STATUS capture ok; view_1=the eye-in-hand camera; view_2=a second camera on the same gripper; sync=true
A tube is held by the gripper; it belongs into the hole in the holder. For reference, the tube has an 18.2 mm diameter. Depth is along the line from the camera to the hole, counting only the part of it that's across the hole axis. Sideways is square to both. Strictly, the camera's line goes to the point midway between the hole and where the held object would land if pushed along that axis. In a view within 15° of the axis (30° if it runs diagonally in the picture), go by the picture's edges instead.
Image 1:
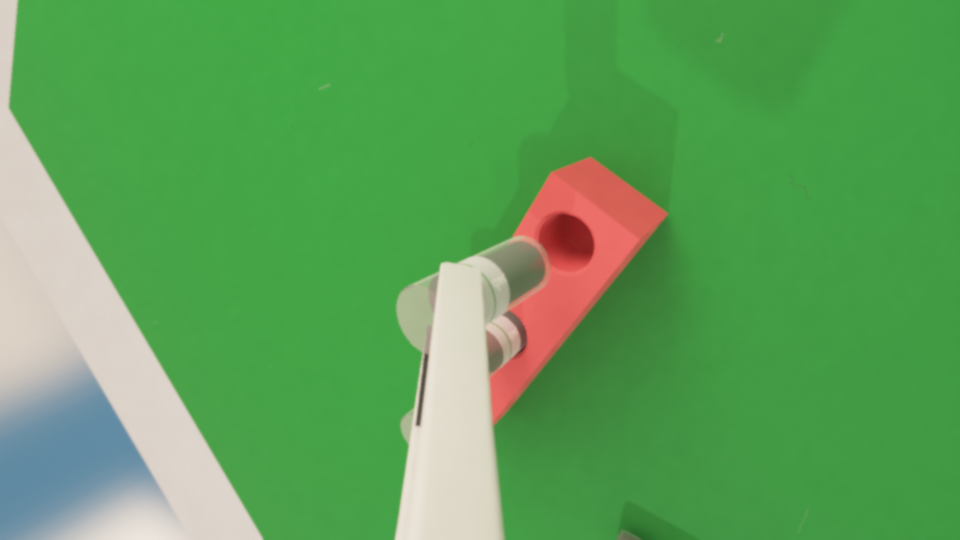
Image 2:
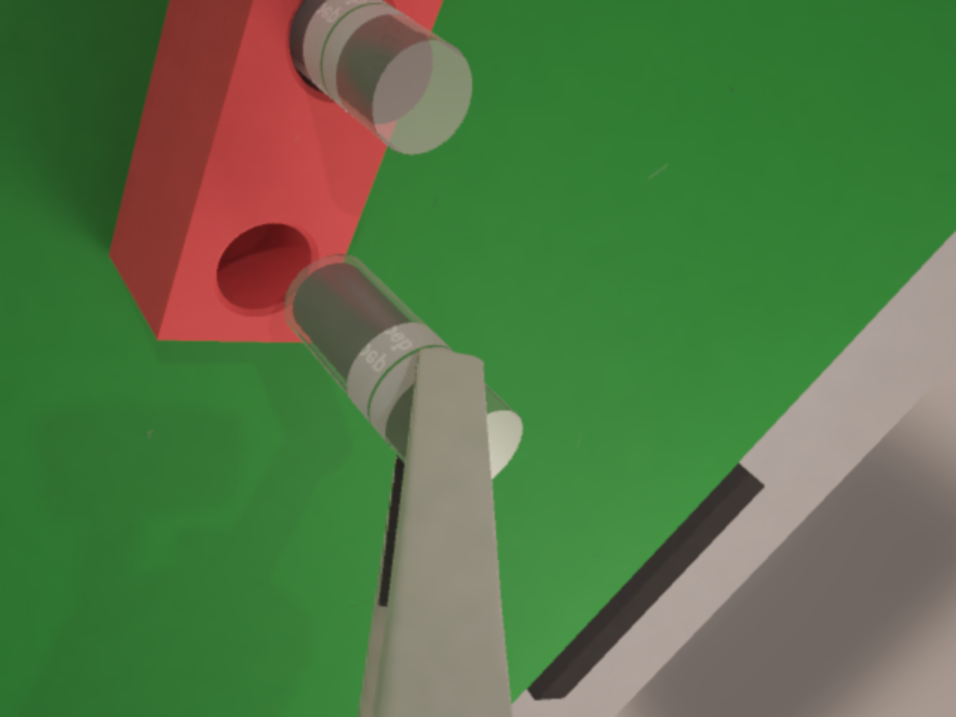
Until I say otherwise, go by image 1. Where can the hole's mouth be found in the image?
[564, 244]

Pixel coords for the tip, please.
[526, 263]

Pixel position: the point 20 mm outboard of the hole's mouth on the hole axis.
[535, 263]

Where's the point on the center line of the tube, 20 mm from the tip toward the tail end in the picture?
[490, 283]

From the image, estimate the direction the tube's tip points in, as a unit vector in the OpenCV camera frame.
[0.59, -0.30, 0.75]

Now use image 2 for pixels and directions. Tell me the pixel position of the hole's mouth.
[267, 270]

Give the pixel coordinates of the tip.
[325, 293]

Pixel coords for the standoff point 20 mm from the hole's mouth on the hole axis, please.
[311, 325]

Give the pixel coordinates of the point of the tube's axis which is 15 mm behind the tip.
[366, 337]

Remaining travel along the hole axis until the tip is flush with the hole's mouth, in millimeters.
16 mm

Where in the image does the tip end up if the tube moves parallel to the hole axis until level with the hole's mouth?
[289, 251]

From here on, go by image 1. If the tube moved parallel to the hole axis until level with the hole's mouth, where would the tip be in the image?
[549, 248]

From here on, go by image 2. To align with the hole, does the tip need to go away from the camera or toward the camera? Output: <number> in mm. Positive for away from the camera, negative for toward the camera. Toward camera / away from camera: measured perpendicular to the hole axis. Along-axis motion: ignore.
0

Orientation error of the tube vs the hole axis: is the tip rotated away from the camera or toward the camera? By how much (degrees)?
2° toward

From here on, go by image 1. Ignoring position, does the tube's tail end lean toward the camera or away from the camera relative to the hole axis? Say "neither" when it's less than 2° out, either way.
neither

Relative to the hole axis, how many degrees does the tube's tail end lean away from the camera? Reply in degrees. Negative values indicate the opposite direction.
1
